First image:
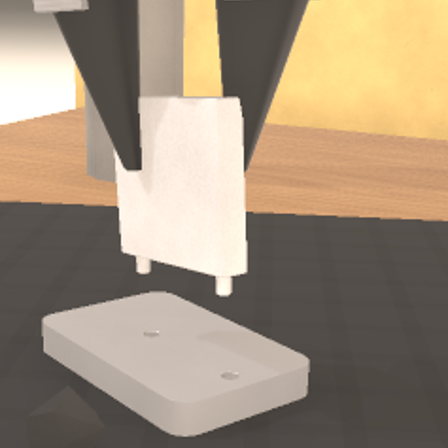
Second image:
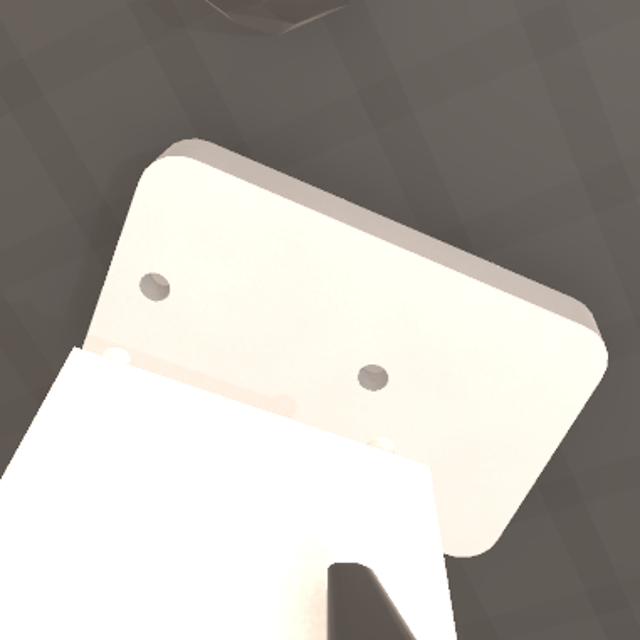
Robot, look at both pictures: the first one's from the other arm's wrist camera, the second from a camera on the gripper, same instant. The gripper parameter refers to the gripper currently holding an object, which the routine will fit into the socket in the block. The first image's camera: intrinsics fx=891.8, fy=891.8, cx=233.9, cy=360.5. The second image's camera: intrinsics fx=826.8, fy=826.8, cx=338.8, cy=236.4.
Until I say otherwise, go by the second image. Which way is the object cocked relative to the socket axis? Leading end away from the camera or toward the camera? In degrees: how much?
0°

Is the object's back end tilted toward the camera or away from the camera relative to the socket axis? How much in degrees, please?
0°

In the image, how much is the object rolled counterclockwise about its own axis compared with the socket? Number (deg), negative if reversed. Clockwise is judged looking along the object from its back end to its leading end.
0

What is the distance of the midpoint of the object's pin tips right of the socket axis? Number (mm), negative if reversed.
2.0

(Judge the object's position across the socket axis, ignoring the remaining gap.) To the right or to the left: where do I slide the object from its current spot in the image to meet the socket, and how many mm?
To the left, 2.0 mm

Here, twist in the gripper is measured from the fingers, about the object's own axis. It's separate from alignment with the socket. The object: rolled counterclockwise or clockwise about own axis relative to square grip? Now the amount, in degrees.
Clockwise, 23°

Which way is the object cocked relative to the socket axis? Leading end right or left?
Left

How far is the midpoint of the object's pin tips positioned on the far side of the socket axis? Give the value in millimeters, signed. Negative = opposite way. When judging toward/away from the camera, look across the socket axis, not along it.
-1.7

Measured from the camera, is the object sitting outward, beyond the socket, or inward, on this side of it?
Inward

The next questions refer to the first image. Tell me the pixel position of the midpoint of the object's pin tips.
[181, 283]

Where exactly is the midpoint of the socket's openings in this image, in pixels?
[188, 353]

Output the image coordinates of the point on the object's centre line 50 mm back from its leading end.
[173, 122]

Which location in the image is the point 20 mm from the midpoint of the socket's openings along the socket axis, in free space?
[189, 296]

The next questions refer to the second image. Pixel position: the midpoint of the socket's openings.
[264, 333]

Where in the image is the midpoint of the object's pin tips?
[251, 403]

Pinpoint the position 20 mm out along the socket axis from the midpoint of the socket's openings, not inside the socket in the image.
[242, 392]

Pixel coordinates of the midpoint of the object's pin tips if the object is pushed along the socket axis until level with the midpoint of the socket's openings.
[277, 329]

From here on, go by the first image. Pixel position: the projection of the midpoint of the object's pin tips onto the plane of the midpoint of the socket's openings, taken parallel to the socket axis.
[181, 353]

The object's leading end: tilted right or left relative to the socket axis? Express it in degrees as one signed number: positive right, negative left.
4

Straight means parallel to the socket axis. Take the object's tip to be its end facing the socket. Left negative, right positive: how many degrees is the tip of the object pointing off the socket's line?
4°

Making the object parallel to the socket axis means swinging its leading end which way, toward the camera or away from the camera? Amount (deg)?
Away, 5°
